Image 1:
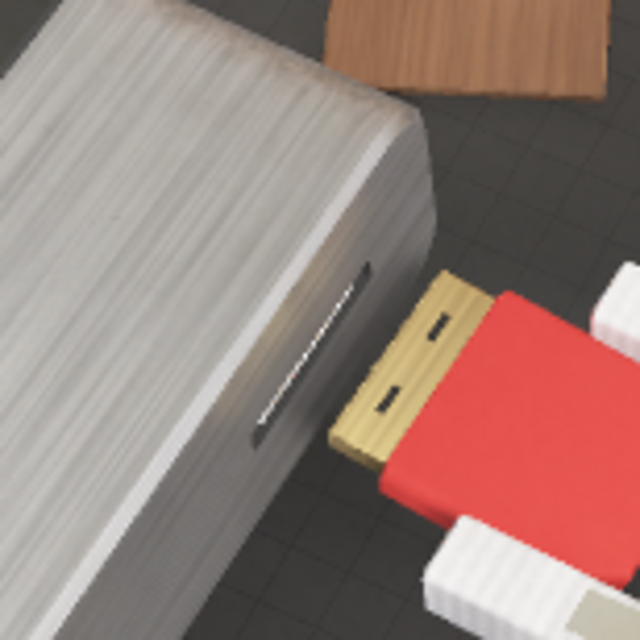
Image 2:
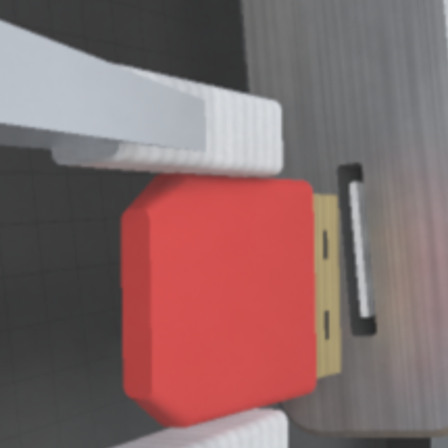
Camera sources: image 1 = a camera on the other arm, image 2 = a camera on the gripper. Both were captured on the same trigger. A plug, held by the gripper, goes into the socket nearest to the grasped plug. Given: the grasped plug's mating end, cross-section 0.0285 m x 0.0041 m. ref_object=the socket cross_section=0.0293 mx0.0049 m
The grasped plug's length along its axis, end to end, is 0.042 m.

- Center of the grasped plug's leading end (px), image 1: (385, 355)
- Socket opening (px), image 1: (312, 354)
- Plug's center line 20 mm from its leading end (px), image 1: (518, 430)
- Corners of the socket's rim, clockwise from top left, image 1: (369, 258), (372, 276), (254, 453), (249, 436)
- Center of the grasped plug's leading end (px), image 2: (329, 283)
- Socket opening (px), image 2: (356, 249)
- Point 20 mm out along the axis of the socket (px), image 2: (299, 253)
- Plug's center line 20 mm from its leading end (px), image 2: (251, 291)
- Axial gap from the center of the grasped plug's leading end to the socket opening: 8 mm
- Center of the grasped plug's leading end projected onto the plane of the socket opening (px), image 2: (350, 280)
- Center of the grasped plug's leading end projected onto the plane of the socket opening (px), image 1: (334, 330)

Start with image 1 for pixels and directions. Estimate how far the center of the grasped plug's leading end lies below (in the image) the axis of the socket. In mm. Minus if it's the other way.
-4

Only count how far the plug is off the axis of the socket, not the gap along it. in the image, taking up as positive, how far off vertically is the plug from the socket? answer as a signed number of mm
+4 mm

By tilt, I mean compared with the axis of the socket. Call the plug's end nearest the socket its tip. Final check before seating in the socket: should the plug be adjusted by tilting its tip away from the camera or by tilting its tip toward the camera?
It should be adjusted by tilting its tip 6° away from the camera.

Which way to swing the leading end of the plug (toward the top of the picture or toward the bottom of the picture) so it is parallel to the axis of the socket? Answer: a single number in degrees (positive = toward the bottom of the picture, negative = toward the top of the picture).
3

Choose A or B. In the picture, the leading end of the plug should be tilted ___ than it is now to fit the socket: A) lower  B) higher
A

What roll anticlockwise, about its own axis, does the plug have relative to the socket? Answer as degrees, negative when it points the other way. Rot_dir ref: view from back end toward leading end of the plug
-4

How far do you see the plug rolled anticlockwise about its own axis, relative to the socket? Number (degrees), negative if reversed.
-4

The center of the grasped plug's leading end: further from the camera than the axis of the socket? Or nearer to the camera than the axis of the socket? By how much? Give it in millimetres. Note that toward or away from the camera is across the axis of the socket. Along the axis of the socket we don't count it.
3 mm further
